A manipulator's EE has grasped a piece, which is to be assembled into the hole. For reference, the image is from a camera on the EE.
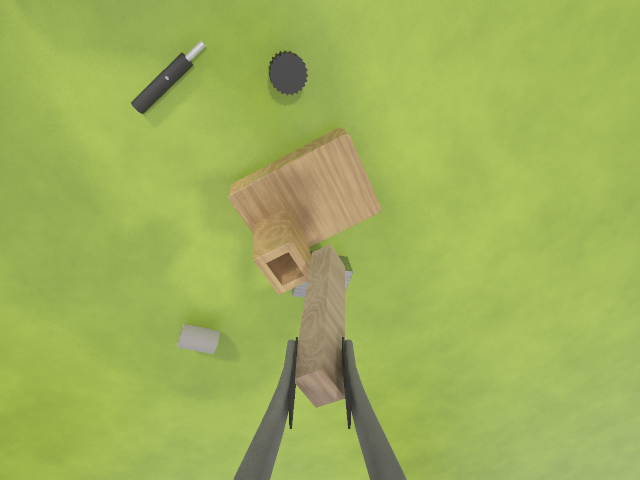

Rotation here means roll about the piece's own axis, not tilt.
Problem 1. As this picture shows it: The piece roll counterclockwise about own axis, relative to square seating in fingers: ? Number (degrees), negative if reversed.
30
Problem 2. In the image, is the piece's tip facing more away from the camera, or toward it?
Away
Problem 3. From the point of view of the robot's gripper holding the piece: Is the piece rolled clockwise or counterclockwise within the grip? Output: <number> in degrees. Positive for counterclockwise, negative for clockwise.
30
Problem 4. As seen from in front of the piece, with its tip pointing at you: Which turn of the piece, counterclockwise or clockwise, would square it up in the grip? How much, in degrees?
30° counterclockwise
